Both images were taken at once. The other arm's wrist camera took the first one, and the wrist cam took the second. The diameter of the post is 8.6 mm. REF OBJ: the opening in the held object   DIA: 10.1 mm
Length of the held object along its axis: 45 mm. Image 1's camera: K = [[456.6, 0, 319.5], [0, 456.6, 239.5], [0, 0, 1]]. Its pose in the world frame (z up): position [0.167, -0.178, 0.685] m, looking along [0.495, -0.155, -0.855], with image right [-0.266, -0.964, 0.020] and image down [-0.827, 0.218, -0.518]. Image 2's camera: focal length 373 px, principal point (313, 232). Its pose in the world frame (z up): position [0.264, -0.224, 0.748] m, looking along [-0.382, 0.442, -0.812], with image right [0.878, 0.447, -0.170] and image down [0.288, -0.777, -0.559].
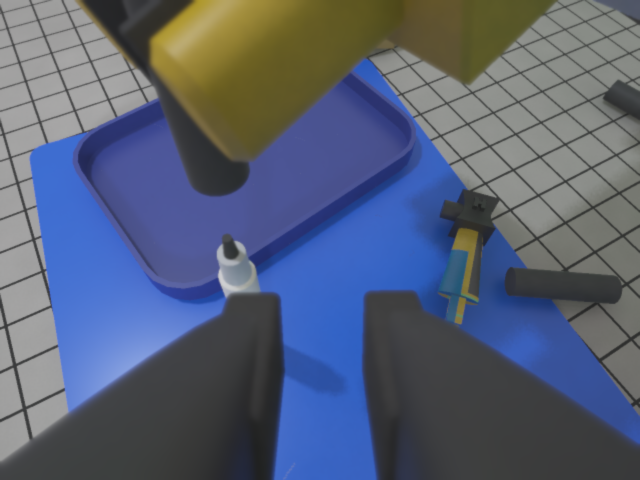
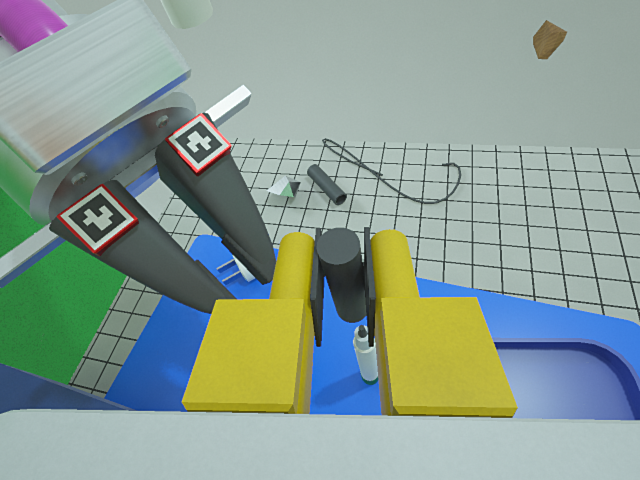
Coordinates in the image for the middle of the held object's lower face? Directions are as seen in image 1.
(218, 172)

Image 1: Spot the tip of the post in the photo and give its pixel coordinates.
(226, 237)

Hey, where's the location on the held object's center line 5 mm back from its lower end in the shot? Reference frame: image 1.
(214, 156)

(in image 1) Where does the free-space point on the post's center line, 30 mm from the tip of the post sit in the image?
(203, 159)

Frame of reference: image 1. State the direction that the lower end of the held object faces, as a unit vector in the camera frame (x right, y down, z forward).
[-0.02, 0.51, 0.86]

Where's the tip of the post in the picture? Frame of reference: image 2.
(361, 327)

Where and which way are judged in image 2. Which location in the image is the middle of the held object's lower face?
(352, 307)

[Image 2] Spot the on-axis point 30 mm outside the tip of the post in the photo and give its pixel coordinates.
(356, 299)

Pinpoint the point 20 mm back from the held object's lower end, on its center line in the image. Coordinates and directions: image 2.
(347, 284)

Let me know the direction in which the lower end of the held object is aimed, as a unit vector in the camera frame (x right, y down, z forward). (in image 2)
[0.18, 0.56, 0.81]

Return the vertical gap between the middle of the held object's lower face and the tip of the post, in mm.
26.4

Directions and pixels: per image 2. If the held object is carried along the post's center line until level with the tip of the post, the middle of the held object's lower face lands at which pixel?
(357, 331)

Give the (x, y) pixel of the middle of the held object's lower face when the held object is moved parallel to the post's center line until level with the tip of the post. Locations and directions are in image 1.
(236, 239)

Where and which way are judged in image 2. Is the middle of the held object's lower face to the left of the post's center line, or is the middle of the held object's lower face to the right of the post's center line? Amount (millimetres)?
2.1 mm left

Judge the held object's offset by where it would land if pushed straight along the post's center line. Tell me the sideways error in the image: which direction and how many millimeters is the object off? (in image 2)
Left, 2.1 mm

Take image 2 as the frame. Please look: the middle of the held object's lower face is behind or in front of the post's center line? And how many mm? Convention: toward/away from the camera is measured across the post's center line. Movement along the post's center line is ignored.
1.3 mm in front

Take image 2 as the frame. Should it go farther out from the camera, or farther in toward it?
Farther out from the camera, 1.3 mm.

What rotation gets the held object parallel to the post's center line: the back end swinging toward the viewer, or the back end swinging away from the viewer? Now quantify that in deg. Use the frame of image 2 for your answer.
0°

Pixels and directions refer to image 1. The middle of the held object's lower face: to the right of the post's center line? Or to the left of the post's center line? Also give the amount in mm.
2.2 mm right
